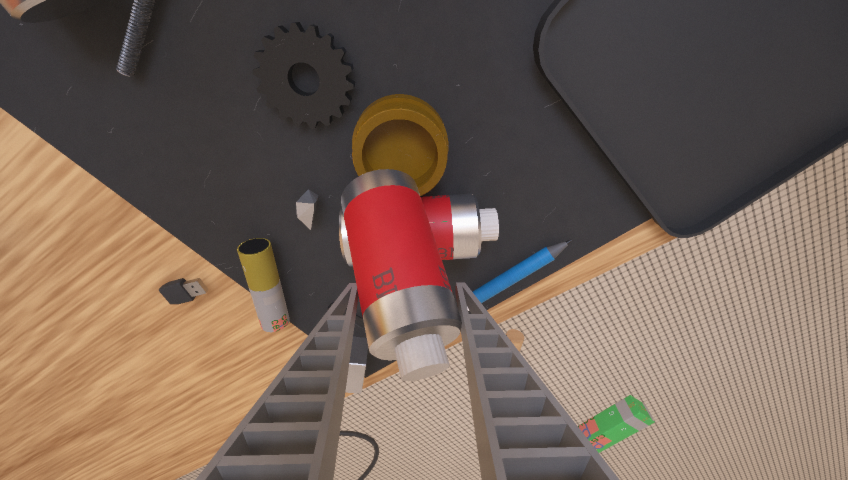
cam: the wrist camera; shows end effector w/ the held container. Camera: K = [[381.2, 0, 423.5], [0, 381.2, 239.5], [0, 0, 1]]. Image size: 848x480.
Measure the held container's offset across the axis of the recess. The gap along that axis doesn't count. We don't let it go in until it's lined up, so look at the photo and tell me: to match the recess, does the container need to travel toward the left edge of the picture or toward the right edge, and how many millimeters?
Toward the right edge, 9.3 mm
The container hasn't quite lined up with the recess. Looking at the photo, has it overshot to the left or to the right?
It has overshot to the left.
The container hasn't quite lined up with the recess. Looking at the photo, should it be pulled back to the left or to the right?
It should be pulled back to the right.
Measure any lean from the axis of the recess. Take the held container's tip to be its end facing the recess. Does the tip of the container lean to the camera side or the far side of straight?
It leans to the camera side, by 23.3°.
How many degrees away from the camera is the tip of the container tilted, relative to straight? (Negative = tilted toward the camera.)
-23.3°
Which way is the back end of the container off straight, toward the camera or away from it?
Away from the camera, by 23.3°.
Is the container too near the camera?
No
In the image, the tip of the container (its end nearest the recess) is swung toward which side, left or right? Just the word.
left
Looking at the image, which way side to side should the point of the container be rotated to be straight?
Right
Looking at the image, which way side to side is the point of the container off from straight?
Left
